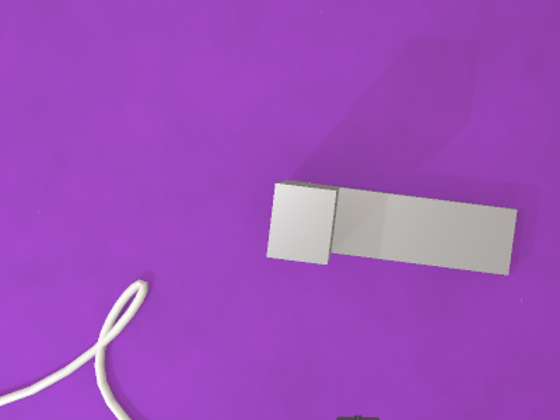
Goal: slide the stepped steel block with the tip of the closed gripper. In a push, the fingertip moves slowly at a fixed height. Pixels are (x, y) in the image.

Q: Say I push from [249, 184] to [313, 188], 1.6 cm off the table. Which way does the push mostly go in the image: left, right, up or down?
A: right

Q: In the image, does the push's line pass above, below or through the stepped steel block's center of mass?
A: Above it

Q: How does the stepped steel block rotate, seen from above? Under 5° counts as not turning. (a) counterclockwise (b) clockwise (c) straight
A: b
